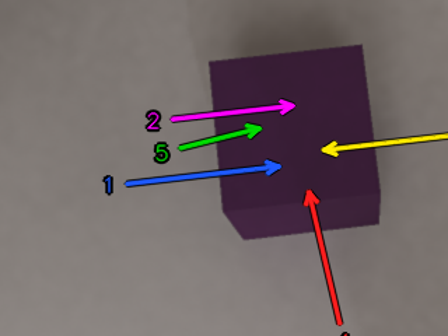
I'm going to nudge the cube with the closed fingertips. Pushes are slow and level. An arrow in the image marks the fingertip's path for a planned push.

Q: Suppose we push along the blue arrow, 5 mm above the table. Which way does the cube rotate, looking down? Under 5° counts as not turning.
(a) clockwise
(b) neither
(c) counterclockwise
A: b
